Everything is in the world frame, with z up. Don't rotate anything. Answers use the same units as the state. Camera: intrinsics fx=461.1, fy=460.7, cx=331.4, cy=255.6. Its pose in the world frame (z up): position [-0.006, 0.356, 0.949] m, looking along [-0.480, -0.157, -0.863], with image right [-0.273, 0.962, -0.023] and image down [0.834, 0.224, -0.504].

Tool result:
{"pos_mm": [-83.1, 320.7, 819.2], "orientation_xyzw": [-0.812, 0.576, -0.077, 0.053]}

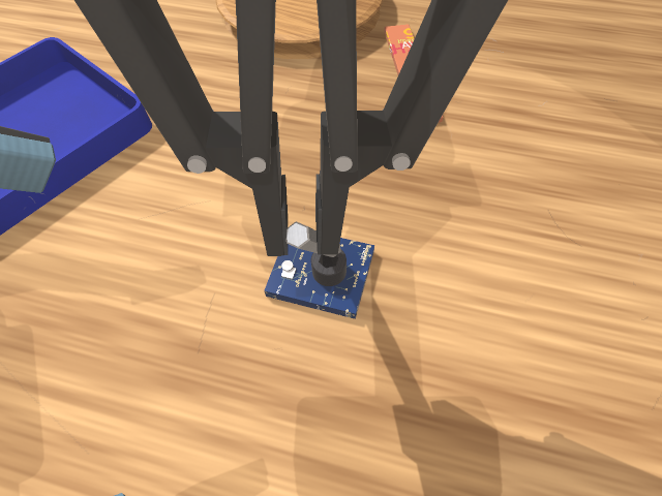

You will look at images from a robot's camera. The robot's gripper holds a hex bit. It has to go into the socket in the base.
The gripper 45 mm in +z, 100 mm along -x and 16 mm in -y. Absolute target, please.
[-183.1, 304.7, 864.2]

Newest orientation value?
[-0.812, 0.576, -0.077, 0.053]

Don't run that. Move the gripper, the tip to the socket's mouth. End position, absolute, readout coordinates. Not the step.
[-78.9, 319.9, 815.7]
